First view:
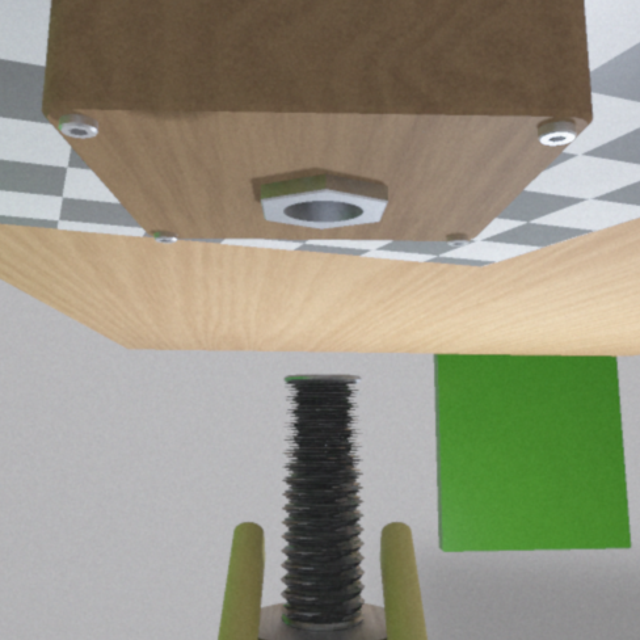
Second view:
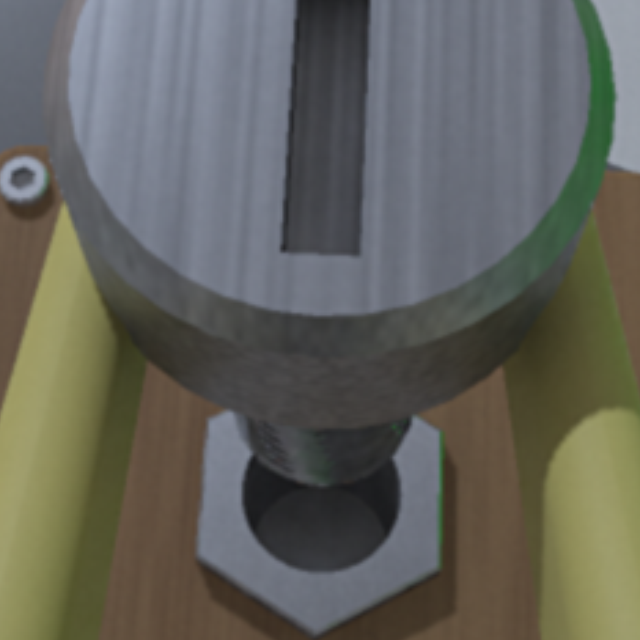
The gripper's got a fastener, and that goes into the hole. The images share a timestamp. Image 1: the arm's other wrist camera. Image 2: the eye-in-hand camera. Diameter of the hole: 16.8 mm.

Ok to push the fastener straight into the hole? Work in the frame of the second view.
Yes. It's lined up and straight, so push it straight in.

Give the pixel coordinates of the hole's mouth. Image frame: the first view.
(323, 212)

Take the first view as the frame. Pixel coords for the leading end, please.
(322, 376)

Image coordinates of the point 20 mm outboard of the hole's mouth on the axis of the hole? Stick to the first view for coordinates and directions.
(323, 307)

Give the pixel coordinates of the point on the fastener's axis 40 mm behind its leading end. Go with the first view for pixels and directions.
(322, 591)

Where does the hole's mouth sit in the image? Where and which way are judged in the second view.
(321, 492)

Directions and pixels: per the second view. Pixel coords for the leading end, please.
(324, 398)

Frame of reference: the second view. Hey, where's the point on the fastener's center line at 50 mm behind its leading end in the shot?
(328, 148)

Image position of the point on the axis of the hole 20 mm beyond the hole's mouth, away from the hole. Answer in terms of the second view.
(323, 441)

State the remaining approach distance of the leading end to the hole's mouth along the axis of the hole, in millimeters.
33.7 mm

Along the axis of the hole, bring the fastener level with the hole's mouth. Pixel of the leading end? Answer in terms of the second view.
(321, 492)

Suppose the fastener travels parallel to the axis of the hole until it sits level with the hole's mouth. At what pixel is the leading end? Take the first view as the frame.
(323, 212)
